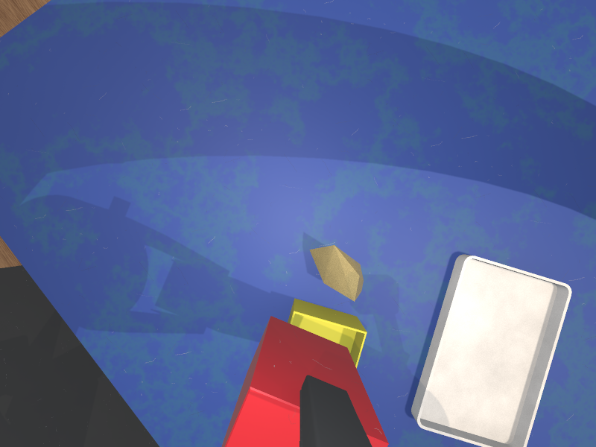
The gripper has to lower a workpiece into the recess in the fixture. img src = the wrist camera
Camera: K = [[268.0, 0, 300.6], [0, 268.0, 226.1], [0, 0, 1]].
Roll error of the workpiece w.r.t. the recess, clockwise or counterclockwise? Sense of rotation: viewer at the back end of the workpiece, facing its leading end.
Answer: clockwise

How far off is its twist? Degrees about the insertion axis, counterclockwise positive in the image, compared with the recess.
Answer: -6

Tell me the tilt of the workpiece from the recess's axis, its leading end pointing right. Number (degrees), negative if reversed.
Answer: -1

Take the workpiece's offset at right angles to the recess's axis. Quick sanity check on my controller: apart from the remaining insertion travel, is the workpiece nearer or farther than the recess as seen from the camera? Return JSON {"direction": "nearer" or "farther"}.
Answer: {"direction": "nearer"}

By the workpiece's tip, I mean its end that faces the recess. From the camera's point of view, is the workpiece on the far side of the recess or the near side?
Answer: The near side

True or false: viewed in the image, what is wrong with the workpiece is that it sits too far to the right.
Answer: False

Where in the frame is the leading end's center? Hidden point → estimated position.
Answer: (297, 359)

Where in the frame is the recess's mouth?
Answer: (322, 349)

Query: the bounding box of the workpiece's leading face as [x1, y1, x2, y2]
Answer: [248, 316, 346, 402]

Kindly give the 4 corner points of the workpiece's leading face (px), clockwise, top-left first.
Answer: (271, 316), (346, 347), (323, 402), (248, 370)

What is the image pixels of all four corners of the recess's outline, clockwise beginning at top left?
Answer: (295, 313), (364, 333), (350, 384), (280, 364)

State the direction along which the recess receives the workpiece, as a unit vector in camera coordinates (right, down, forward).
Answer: [-0.01, 0.00, 1.00]

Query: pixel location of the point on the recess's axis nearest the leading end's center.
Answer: (326, 367)

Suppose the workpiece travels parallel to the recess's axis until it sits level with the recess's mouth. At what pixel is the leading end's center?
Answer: (297, 341)

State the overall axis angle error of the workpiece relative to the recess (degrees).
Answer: 1 deg
